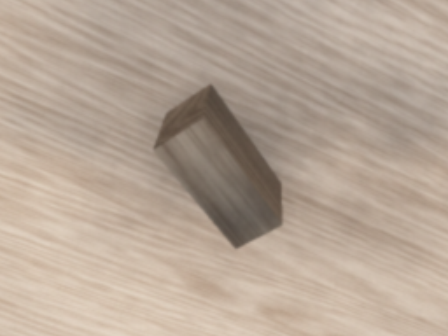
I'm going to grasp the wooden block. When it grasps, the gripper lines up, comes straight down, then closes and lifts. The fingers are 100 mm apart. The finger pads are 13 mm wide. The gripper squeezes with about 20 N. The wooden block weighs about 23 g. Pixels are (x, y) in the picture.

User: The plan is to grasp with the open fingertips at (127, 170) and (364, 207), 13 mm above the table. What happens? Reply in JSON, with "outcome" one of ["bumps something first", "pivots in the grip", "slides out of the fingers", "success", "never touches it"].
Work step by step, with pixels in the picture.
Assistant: Way in: clear.
The fingers overlap it by 19 mm from their tips.
Width at the pads: 35 mm
Once gripped, the pads press on it about 5° from head-on.
Weight: about 23 g
Center of mass: (223, 168), 13 mm horizontally from the middle of where it's gripped
The pads can hold that.
Answer: {"outcome": "success"}
